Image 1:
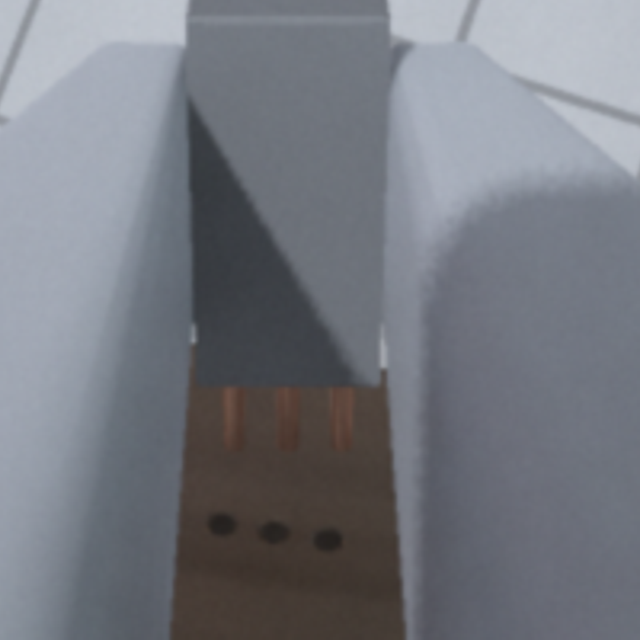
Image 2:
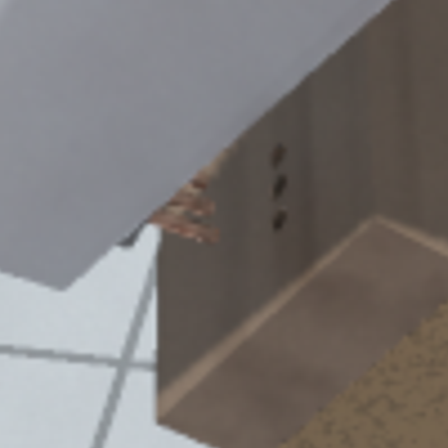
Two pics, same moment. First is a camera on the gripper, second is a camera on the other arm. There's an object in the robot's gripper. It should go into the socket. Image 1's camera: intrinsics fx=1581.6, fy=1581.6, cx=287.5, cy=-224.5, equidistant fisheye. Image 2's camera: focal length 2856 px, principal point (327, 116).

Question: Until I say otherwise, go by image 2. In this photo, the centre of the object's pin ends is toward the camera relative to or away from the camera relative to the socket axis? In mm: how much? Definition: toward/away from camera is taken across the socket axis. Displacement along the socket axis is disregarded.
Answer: 3.2 mm away
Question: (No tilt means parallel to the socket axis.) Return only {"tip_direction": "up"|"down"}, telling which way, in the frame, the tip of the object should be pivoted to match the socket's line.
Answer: {"tip_direction": "down"}
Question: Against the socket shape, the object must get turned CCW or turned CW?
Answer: CW
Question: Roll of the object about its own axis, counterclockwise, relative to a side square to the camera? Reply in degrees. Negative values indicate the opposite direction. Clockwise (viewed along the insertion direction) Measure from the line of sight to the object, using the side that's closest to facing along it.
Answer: -33.4
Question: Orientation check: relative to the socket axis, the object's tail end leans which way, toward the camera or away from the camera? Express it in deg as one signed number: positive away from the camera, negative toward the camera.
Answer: 2.7
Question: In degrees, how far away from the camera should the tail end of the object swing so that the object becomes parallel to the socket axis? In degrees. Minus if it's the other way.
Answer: -2.7
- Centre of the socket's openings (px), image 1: (274, 530)
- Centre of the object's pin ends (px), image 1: (287, 446)
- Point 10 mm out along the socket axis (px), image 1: (276, 426)
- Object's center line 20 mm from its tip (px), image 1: (287, 190)
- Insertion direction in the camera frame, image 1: [-0.01, 0.93, 0.37]
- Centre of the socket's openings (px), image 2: (277, 187)
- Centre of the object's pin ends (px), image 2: (210, 209)
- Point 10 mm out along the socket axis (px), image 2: (174, 136)
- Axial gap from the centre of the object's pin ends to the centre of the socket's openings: 3.0 mm
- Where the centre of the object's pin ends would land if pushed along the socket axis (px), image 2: (240, 224)
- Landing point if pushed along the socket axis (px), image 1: (287, 475)
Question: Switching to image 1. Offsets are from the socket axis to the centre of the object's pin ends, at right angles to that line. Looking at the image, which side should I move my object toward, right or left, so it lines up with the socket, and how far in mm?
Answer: Left, 0.8 mm
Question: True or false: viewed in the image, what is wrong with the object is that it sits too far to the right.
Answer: True
